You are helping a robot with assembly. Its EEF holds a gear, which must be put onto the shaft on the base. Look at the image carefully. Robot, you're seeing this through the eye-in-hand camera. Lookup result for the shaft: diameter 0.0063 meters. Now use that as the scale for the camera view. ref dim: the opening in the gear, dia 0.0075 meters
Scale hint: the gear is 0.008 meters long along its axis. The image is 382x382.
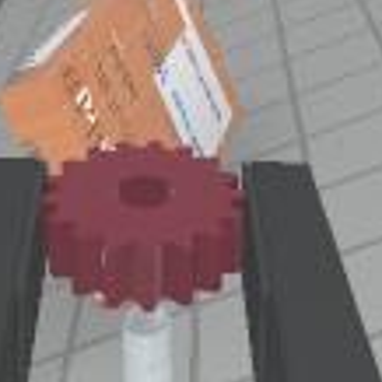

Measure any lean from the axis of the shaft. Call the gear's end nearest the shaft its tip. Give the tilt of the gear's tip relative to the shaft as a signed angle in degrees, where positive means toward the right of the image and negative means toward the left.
-3°
